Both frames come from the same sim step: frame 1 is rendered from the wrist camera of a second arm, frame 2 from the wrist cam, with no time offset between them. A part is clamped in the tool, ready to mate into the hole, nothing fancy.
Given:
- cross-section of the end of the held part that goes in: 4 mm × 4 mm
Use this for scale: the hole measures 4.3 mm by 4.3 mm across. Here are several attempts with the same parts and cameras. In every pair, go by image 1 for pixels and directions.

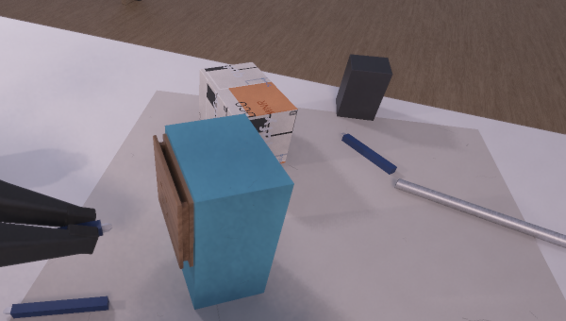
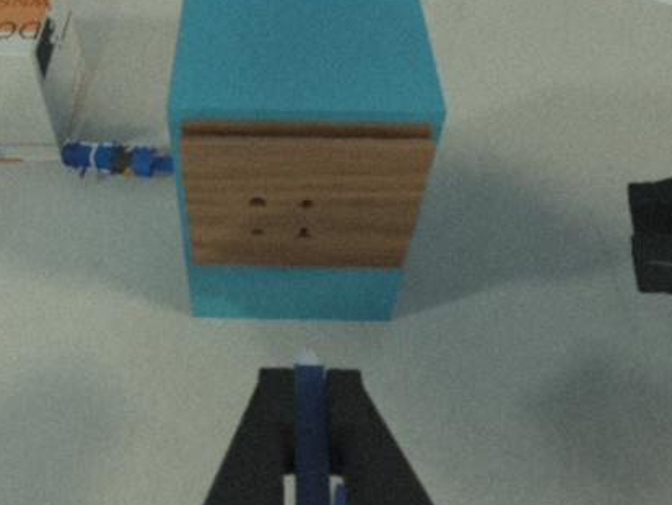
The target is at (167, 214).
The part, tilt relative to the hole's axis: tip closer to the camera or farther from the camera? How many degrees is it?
0 degrees
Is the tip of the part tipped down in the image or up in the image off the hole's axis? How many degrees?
0 degrees
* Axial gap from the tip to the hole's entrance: 29.9 mm

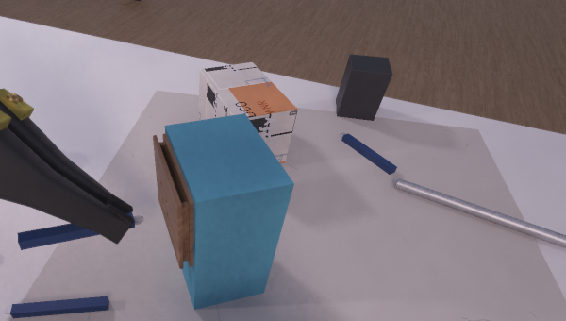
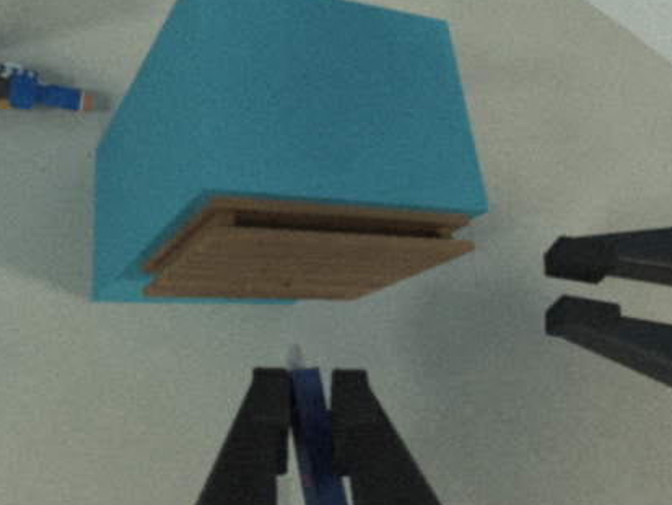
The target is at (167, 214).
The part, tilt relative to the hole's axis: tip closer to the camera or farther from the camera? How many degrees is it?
7 degrees farther
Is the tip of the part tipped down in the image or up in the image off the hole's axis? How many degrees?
0 degrees
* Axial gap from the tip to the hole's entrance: 13.0 mm

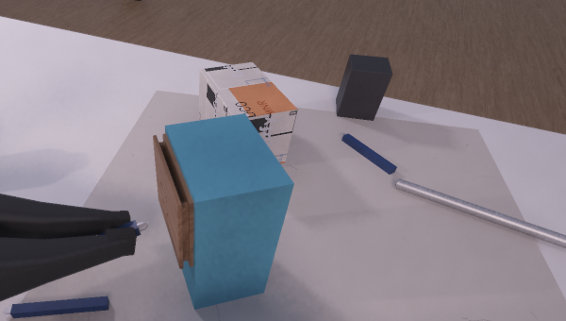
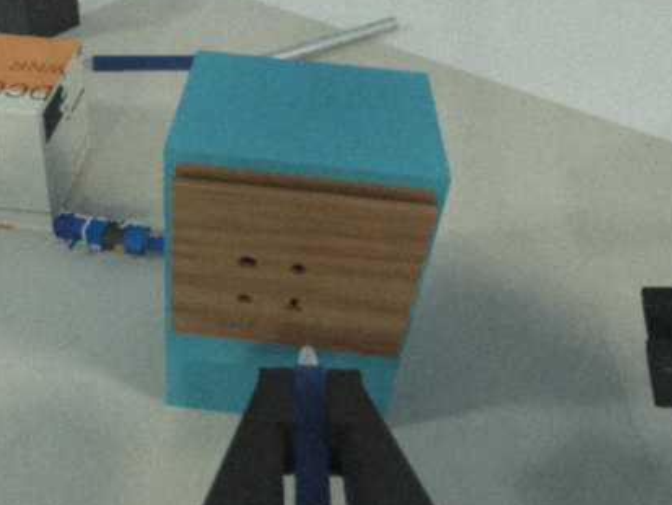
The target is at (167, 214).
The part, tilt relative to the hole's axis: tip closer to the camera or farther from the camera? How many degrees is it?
5 degrees closer
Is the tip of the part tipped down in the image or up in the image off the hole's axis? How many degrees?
11 degrees up
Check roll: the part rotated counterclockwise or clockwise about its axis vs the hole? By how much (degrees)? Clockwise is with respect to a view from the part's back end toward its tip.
3 degrees counterclockwise
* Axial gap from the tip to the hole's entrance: 11.5 mm

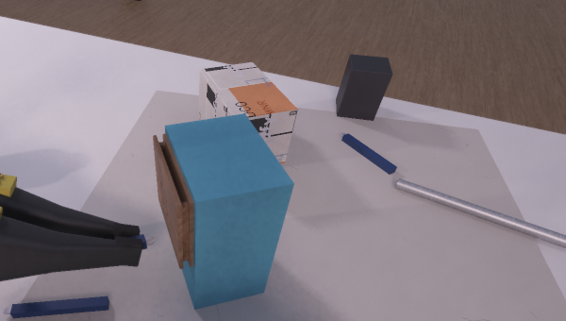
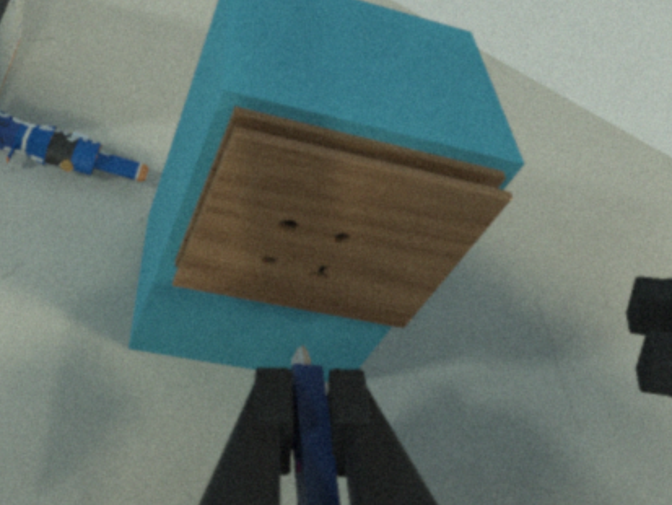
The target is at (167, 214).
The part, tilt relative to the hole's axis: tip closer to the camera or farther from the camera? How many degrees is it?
2 degrees farther
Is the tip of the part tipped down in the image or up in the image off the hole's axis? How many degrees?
2 degrees up
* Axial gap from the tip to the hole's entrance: 8.4 mm

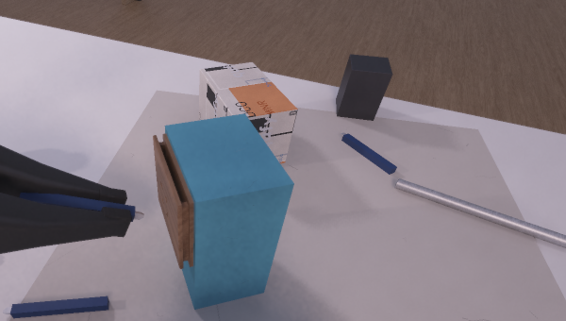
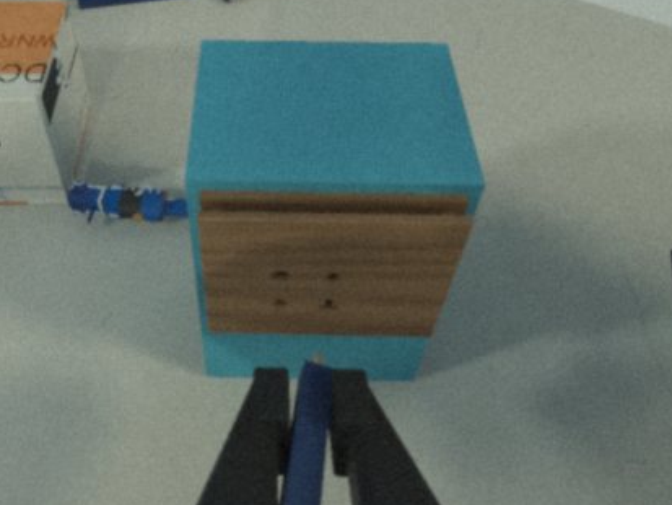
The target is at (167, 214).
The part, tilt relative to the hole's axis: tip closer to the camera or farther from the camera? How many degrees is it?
7 degrees farther
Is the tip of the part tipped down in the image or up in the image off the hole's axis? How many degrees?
19 degrees down
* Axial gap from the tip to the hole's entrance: 12.3 mm
